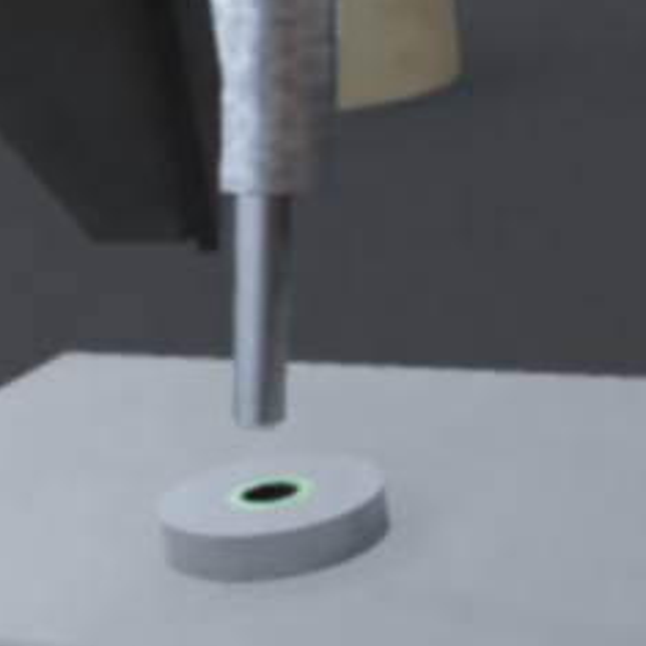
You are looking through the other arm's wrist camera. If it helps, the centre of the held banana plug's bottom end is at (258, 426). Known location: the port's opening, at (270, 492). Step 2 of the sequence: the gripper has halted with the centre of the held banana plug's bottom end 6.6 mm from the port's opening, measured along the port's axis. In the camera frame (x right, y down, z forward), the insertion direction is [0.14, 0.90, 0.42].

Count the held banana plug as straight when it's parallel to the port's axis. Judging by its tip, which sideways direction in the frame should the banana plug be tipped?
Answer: Right
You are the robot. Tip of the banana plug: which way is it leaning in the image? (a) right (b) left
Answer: b
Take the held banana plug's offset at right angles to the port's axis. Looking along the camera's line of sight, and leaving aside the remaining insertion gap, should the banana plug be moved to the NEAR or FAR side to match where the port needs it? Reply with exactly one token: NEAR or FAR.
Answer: FAR
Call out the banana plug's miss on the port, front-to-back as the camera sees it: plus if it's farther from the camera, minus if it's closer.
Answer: -3 mm
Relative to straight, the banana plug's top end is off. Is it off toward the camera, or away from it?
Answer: away
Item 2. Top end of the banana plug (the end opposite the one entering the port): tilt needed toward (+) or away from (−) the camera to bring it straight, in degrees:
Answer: 5°
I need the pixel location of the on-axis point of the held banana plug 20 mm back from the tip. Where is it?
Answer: (264, 155)
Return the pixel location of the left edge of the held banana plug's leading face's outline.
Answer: (240, 425)
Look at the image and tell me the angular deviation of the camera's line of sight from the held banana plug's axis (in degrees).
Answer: 77
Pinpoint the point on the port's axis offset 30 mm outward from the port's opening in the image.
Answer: (209, 105)
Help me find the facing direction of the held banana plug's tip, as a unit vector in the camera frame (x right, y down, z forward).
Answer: [-0.03, 0.94, 0.34]
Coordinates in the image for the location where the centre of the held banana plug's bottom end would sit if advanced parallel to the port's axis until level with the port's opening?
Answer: (271, 508)
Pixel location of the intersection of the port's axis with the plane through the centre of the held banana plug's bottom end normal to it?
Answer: (257, 412)
